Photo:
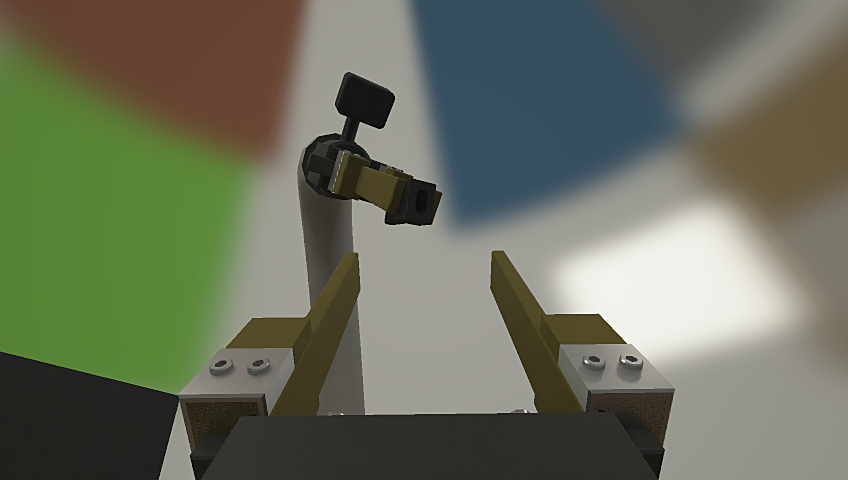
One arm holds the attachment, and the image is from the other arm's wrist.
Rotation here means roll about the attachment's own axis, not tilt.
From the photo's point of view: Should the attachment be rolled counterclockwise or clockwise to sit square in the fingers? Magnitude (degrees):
clockwise, 5°
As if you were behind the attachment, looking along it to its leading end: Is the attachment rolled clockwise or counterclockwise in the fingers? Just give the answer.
clockwise
